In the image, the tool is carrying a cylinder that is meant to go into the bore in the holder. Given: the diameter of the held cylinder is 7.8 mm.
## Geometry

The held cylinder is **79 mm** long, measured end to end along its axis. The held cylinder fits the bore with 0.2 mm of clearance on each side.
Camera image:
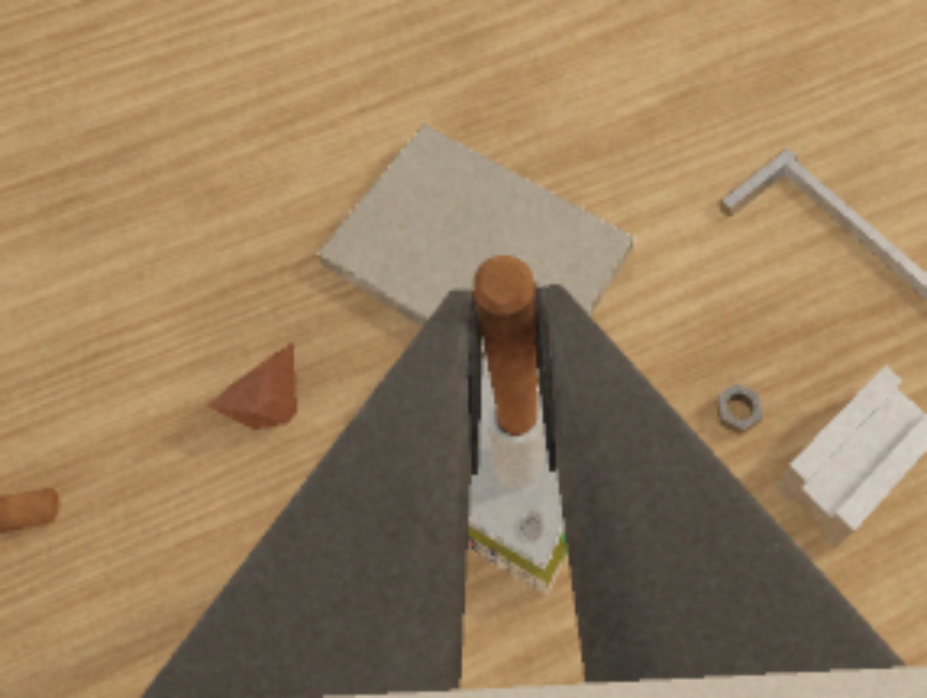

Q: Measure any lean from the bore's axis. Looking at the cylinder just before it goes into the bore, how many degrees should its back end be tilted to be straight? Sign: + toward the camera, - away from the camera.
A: -7°
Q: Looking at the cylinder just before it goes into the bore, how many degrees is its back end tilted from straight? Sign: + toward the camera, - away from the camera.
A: +7°
